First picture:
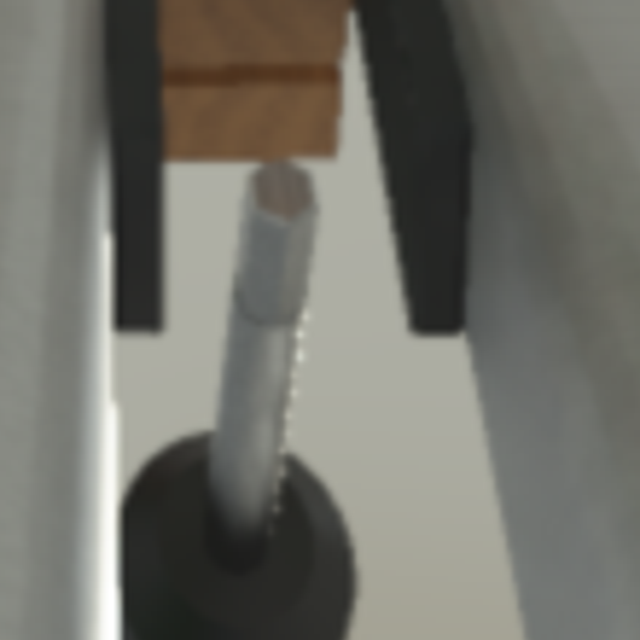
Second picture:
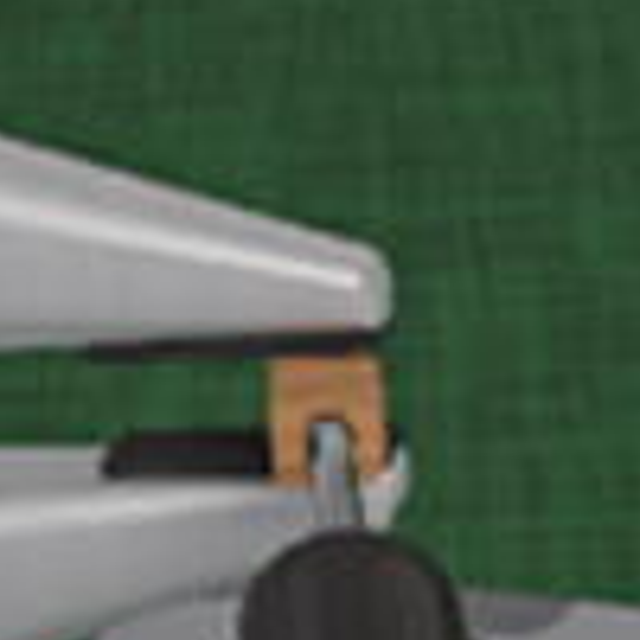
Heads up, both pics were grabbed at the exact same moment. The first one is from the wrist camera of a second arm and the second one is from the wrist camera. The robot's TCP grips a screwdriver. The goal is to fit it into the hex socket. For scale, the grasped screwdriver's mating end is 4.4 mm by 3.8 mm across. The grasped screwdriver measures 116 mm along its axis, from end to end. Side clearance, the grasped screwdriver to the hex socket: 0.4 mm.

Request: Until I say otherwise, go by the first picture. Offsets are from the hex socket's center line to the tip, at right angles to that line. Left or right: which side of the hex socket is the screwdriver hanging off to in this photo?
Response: right

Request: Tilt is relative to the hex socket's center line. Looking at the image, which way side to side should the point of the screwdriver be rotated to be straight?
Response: Left
